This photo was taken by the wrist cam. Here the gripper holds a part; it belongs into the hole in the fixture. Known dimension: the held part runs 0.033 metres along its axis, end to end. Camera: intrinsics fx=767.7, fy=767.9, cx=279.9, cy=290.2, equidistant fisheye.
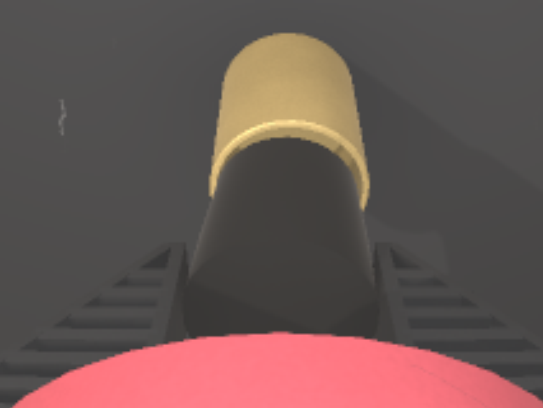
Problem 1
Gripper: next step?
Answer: Tilt the part's rear end 2° right, pivoting on its leading end. Move the part 0.6 mm right and 6.7 mm farther from the camera. Then push it straight in.
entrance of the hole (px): (289, 190)
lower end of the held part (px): (286, 198)
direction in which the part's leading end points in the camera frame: [0.04, -0.67, 0.74]
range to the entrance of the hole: 16.1 cm
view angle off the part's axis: 35°
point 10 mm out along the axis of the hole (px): (290, 219)
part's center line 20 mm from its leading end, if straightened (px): (287, 265)
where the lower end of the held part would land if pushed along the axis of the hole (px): (286, 164)
